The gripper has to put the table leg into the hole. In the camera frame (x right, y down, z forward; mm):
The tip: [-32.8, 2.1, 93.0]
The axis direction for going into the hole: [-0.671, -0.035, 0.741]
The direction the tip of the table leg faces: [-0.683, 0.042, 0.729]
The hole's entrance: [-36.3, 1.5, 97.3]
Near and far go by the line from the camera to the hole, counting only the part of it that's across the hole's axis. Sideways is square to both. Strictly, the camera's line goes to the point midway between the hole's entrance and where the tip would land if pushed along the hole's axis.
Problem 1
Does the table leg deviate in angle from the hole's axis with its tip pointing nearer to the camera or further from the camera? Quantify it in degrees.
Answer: 0°
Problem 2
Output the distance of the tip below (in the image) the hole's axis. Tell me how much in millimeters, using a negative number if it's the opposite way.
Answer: 0.5
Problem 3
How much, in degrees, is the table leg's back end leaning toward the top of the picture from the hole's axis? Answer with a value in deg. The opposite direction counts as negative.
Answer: 5
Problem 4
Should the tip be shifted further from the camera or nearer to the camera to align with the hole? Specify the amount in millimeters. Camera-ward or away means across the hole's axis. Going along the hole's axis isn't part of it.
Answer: 0.3 mm further
